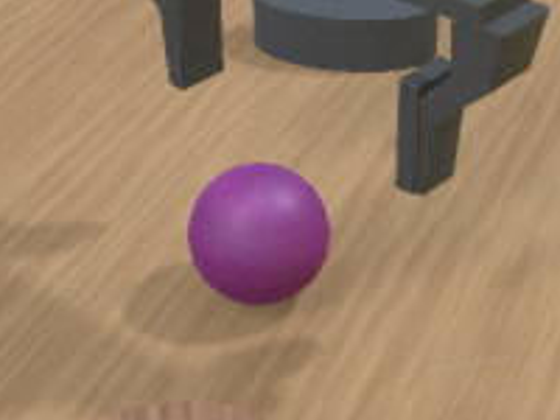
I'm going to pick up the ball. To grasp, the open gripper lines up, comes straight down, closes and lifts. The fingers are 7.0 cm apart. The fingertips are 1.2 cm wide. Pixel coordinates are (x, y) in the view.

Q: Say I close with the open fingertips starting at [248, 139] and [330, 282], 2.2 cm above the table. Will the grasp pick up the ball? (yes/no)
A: yes
